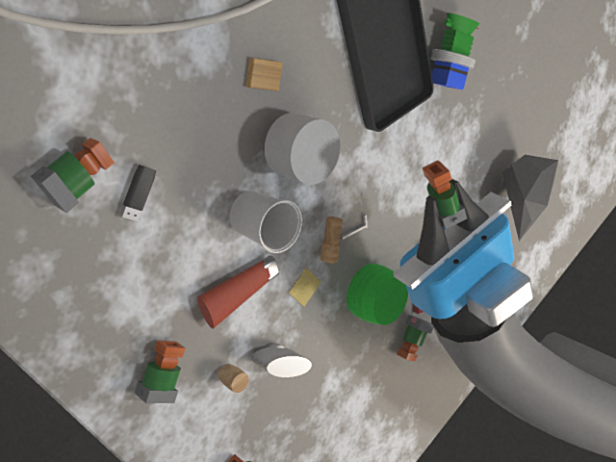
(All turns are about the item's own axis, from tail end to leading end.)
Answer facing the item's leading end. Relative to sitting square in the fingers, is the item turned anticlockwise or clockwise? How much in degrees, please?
18.0° clockwise
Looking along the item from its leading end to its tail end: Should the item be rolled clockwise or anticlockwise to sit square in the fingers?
anticlockwise
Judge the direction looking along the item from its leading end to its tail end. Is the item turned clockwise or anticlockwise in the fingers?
clockwise
